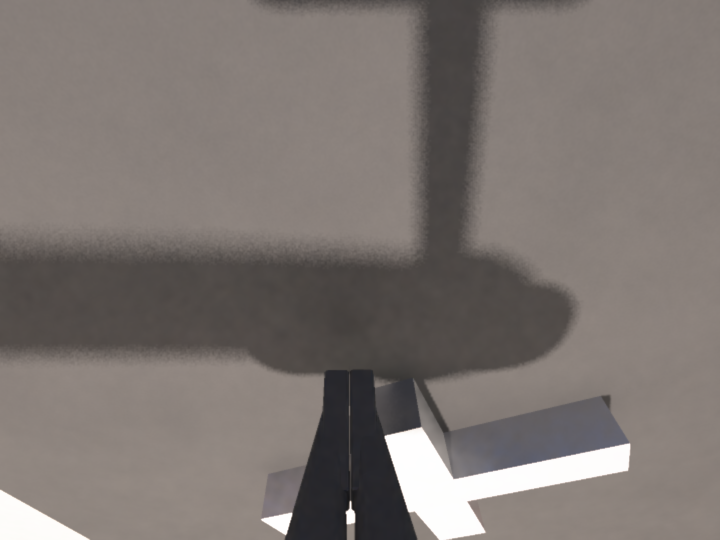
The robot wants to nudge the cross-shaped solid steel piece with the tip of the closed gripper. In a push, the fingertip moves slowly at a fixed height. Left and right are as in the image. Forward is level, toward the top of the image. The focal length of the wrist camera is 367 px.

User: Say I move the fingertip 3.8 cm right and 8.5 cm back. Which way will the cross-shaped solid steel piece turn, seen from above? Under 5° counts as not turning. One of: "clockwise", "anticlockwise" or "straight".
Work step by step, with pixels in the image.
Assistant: The push goes from [349, 382] to [430, 486].
In the image, it goes mostly down.
The center of mass is at [428, 472]. Projected to the push's height, it's at [430, 483].
The push's line passes through the center of mass.
Pushing down, through the center of mass, slides it with almost no turn.
Answer: straight

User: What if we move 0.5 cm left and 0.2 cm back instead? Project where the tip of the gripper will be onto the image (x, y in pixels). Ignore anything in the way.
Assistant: [336, 385]

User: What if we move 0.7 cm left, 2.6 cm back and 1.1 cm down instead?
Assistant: [332, 397]

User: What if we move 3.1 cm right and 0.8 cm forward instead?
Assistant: [442, 365]

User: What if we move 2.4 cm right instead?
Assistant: [418, 380]

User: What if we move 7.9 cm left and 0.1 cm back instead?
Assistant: [115, 390]
